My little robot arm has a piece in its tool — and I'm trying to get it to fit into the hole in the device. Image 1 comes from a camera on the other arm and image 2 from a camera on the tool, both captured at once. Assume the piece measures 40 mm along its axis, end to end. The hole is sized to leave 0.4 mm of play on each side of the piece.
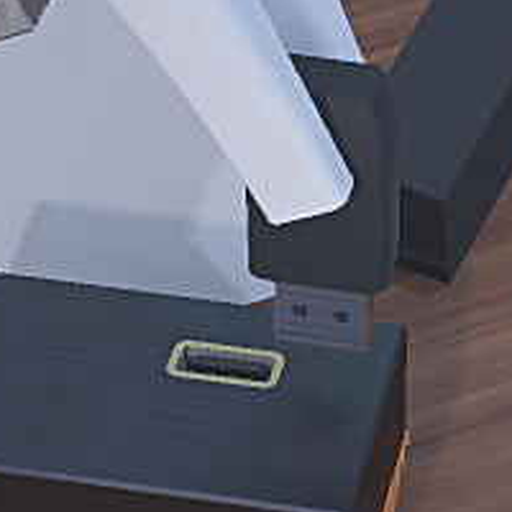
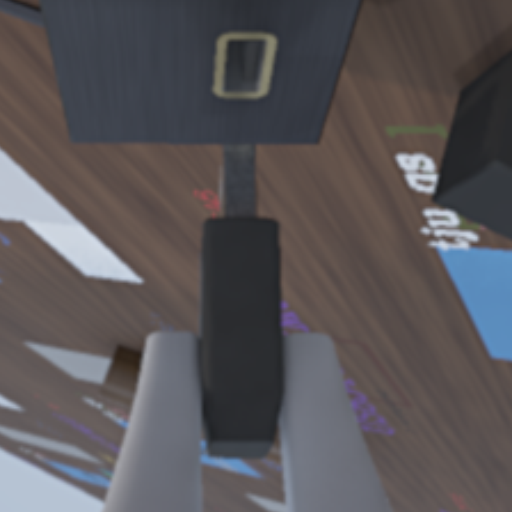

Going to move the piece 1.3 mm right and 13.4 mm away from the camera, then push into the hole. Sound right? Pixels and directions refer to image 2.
Not yet. That move goes the wrong way. Move the piece 1.3 mm right and 13.4 mm towards the camera. Then slide it straight in.
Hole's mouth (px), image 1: (225,364)
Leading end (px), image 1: (324,336)
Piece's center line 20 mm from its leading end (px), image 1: (323,213)
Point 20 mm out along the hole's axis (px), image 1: (219,243)
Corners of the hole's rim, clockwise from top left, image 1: (184,345), (277,358), (268,383), (173,370)
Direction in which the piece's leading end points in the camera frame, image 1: [-0.06, 0.73, 0.69]
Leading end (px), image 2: (236,162)
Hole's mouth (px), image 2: (243,66)
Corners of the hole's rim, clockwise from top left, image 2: (226,38), (268,38), (259,92), (221,92)
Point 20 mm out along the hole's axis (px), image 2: (247,204)
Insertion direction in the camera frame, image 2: [-0.01, -0.92, 0.39]
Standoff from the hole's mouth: 7.2 mm
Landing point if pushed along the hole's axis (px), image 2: (235,118)
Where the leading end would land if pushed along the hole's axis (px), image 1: (325,378)
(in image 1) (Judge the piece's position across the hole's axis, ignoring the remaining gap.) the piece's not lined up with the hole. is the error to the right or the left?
to the right
